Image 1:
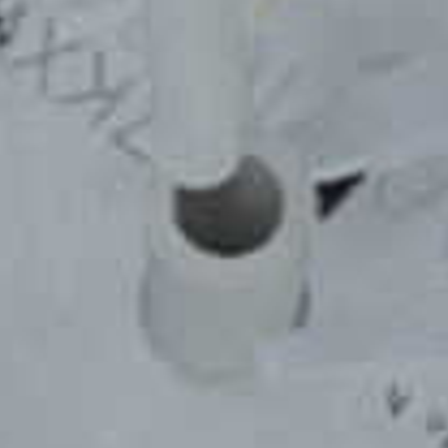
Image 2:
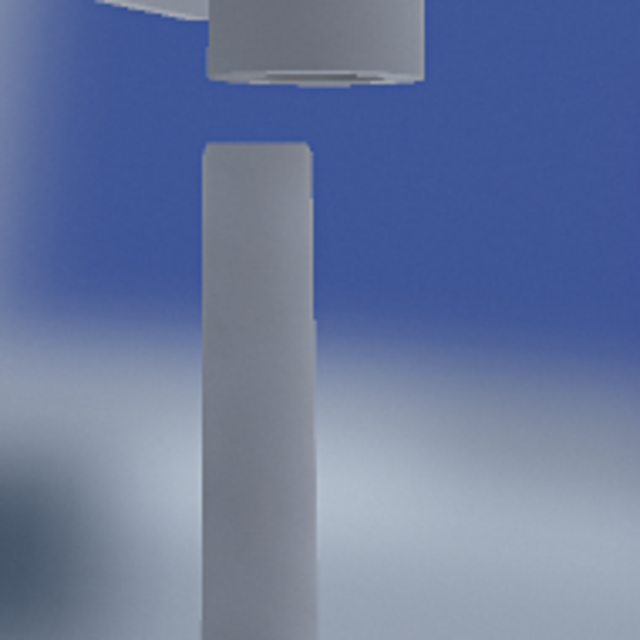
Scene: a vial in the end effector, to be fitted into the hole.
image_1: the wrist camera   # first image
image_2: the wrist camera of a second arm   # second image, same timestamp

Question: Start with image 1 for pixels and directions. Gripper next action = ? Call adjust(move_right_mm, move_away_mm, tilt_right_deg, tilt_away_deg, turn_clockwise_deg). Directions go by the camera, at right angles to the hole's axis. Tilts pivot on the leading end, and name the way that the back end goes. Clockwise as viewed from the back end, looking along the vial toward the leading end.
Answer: adjust(3.2, -4.2, 0, 1, 0)
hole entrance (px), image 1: (228, 202)
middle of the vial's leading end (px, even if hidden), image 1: (198, 147)
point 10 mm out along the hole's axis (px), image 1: (229, 171)
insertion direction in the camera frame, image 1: [0.01, 0.41, 0.91]
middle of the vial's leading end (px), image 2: (256, 143)
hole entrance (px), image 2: (316, 78)
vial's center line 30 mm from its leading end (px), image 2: (259, 523)
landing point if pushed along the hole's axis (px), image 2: (257, 79)
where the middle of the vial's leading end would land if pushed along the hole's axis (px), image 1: (198, 164)
